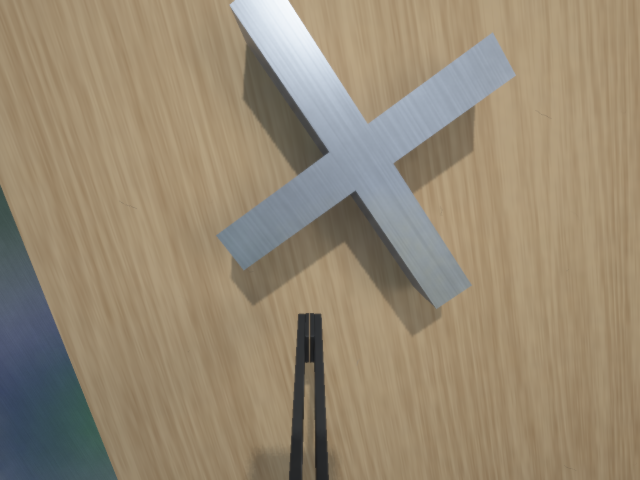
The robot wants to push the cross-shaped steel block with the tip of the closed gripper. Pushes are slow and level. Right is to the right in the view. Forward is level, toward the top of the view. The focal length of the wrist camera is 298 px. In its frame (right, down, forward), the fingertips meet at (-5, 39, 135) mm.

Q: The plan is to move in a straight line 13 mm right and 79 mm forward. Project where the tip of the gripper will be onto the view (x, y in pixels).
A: (339, 144)

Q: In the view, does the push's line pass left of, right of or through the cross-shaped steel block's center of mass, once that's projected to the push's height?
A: Left of it

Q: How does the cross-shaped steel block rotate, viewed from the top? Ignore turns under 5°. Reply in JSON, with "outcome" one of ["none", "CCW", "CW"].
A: {"outcome": "CW"}
